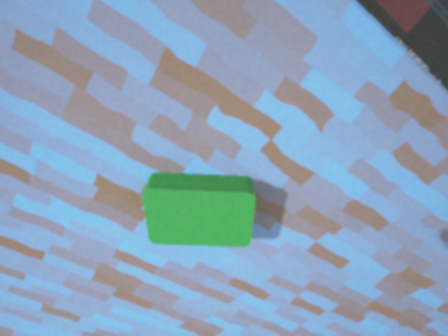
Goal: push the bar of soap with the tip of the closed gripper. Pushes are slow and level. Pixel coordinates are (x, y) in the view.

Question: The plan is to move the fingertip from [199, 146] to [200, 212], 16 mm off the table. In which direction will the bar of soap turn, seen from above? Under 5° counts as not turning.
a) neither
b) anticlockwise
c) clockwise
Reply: a
